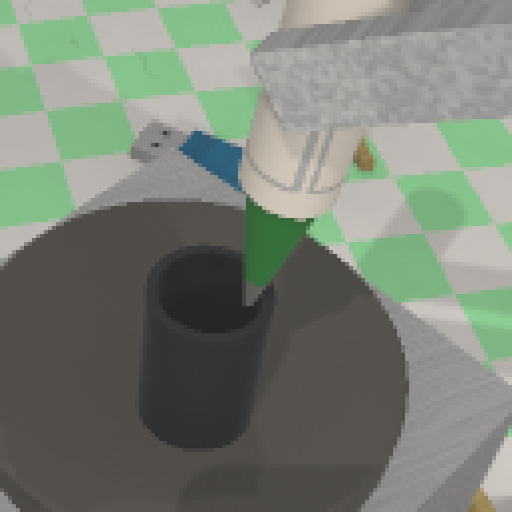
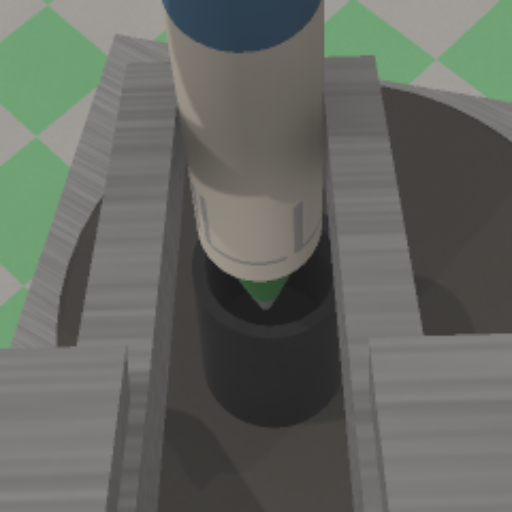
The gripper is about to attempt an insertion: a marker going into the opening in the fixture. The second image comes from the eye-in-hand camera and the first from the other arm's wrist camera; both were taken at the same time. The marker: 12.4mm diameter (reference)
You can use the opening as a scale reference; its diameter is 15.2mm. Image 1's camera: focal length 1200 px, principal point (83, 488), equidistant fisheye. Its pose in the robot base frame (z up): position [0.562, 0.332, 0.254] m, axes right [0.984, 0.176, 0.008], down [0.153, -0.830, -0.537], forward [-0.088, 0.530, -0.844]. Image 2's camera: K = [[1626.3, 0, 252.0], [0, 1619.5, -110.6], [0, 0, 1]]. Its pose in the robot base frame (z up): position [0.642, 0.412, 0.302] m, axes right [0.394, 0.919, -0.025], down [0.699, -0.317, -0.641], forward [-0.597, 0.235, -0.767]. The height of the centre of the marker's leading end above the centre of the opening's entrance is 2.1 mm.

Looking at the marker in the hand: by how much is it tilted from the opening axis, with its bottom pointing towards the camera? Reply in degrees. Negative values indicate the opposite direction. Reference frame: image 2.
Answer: -6
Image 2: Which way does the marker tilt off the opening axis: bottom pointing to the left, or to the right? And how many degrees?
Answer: right, 1 degree
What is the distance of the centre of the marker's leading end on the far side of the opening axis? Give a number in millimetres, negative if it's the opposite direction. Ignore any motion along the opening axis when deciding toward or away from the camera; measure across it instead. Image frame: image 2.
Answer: -6
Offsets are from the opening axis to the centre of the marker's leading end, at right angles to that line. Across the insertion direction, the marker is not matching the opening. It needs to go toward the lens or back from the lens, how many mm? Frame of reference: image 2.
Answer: Back from the lens, 6 mm.
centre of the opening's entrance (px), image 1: (210, 291)
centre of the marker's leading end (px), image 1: (248, 302)
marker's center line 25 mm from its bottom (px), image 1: (290, 176)
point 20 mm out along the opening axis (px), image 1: (224, 186)
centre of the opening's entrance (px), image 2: (270, 264)
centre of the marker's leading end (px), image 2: (265, 304)
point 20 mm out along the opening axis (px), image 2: (267, 176)
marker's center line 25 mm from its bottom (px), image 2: (259, 218)
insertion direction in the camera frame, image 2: [0.03, 0.64, 0.77]
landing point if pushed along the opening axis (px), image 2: (266, 312)
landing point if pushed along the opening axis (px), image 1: (246, 312)
